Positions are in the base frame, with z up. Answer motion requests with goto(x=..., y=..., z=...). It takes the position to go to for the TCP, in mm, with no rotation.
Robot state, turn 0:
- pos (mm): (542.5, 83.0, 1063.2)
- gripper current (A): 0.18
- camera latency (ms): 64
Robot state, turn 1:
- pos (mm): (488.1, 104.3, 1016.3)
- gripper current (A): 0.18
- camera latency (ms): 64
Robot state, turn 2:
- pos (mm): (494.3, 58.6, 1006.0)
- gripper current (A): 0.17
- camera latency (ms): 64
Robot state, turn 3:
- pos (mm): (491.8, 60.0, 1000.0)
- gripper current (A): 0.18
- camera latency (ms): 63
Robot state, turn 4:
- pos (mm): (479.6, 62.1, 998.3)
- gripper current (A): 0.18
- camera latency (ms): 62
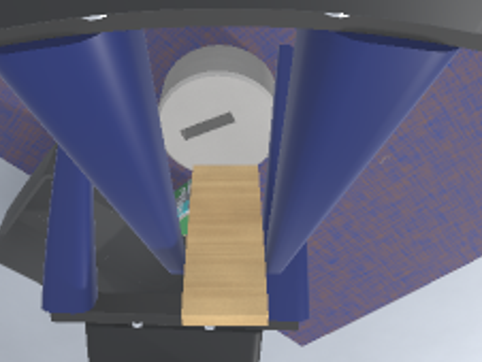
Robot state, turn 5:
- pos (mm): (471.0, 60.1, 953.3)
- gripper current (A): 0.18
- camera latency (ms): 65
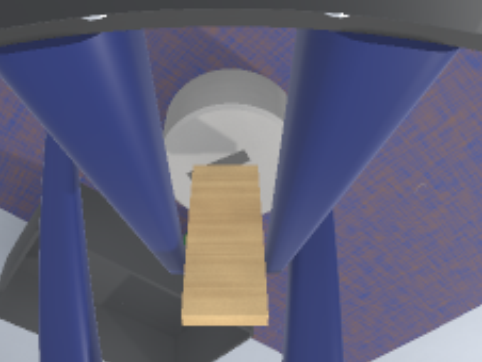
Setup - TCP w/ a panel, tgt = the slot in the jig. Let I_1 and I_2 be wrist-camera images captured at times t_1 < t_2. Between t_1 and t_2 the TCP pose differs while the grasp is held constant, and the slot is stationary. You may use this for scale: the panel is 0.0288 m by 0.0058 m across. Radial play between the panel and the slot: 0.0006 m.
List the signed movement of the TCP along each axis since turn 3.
(-20.8, 0.1, -46.7)
